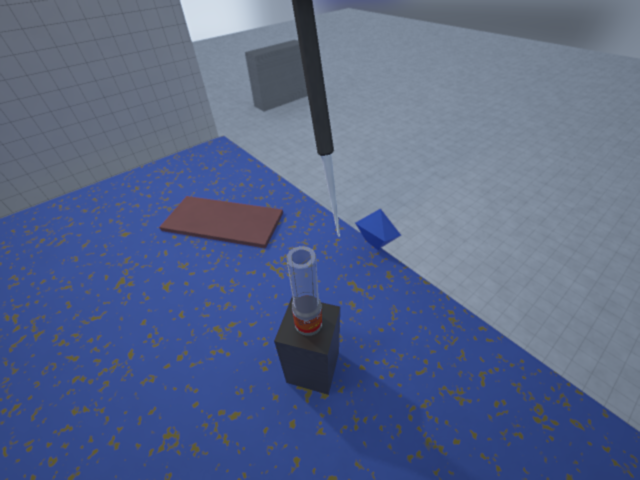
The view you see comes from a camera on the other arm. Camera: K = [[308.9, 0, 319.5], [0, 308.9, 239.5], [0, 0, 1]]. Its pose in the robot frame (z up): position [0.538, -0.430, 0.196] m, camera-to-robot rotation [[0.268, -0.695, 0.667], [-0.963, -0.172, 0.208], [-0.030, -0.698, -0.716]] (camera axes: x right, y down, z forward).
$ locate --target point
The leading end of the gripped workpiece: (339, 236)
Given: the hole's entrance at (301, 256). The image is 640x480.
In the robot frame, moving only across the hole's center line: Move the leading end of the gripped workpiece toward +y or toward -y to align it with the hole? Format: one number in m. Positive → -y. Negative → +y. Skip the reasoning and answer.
-0.0186

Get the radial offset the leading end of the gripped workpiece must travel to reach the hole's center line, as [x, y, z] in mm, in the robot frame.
[-10.5, 18.6, 0.0]

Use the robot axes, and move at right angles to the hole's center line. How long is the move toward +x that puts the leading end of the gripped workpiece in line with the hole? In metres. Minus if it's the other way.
-0.0105

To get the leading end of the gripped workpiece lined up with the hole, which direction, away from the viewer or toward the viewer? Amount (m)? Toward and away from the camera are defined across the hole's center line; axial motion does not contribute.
toward, 0.0045 m

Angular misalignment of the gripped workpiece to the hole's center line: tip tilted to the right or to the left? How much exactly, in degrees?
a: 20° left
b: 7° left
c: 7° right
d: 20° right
c

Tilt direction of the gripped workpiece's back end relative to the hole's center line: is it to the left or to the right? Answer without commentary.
left

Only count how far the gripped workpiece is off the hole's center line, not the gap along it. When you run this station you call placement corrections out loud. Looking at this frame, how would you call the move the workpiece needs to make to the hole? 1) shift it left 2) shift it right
1

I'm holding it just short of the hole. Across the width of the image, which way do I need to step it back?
To the left.

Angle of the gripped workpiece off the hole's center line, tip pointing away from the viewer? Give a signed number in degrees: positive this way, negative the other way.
-20

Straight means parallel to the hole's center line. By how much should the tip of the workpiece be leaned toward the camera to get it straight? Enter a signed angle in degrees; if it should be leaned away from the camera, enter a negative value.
-20°

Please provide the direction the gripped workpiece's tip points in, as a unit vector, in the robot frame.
[-0.28, -0.22, -0.93]

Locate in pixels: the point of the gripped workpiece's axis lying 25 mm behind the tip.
(332, 191)

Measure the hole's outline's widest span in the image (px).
20 px

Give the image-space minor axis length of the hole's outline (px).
15 px

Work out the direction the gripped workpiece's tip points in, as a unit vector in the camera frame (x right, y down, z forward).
[0.17, 0.88, 0.44]

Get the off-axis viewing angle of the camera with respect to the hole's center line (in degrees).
41°

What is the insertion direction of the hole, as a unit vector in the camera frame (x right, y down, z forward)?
[0.03, 0.70, 0.72]

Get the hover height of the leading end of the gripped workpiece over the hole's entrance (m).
0.0102 m

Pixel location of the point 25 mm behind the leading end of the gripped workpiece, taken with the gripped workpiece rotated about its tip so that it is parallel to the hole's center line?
(339, 199)

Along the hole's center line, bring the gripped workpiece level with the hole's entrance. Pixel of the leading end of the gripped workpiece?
(338, 249)
